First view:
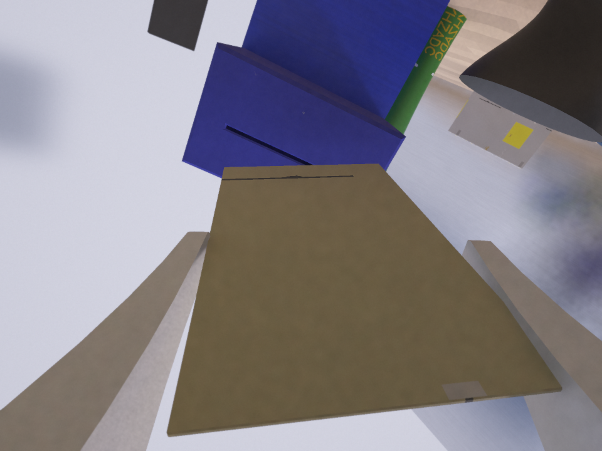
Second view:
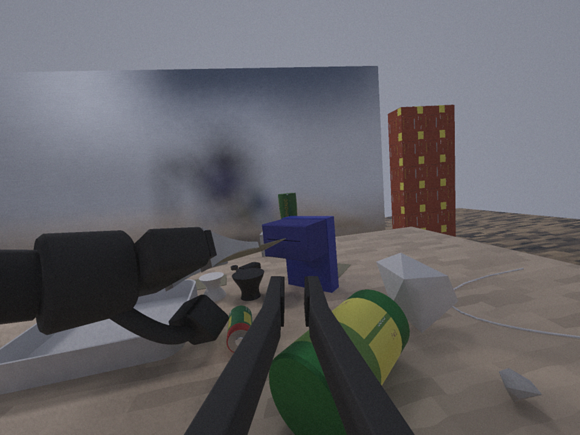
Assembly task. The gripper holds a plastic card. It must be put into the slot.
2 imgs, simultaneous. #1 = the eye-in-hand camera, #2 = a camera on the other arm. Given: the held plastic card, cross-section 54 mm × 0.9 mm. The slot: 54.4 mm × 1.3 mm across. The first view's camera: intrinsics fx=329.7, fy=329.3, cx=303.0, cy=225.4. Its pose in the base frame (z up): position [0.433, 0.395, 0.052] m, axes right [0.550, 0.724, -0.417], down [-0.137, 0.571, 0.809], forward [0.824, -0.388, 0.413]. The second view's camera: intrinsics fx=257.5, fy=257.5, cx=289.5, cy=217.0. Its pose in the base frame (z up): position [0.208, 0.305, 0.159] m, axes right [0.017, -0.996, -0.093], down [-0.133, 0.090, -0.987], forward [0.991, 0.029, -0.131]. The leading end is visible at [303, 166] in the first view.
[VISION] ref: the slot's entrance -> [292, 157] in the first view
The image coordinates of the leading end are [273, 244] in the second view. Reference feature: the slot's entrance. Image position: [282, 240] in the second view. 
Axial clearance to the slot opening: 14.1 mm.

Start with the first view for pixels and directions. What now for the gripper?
Tilt the plastic card's back end 9° left and 5° up in the image, pivoting on its leading end. Roll it 24° clockwise, as seen from its back end. Shift the plastic card 5 mm left and 1 mm down in the image. Then slide it straight in.
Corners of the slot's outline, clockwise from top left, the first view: [228, 126], [352, 183], [351, 186], [227, 129]
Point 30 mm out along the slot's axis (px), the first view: [286, 182]
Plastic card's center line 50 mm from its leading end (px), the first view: [332, 248]
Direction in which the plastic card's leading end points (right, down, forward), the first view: [-0.13, -0.51, 0.85]
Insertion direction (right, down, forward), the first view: [0.03, -0.44, 0.90]
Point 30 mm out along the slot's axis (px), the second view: [267, 246]
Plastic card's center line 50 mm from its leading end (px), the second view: [240, 254]
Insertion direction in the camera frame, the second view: [0.59, -0.16, 0.79]
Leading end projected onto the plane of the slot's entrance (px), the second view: [280, 242]
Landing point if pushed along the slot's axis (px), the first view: [304, 156]
